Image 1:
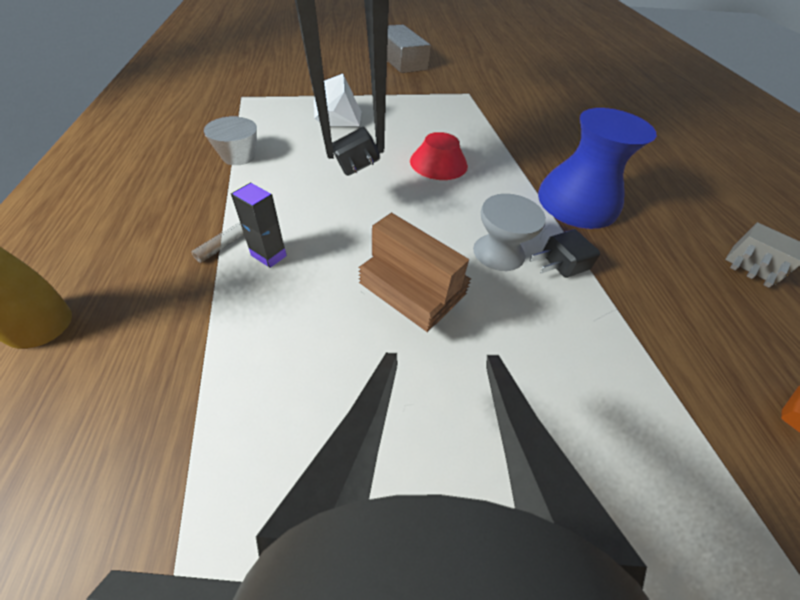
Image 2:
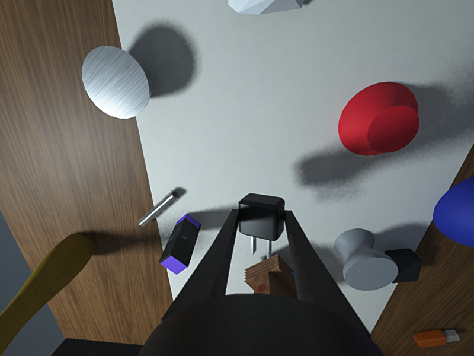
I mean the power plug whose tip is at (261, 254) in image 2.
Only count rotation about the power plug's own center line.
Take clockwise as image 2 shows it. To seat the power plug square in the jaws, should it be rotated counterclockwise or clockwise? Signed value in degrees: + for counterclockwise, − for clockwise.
21
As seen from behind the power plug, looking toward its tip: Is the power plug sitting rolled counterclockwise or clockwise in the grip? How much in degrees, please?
Clockwise, 21 deg
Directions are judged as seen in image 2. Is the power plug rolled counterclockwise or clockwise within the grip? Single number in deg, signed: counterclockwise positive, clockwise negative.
-21
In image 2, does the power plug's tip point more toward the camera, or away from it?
Away
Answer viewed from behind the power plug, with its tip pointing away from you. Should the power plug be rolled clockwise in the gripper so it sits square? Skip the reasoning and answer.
No
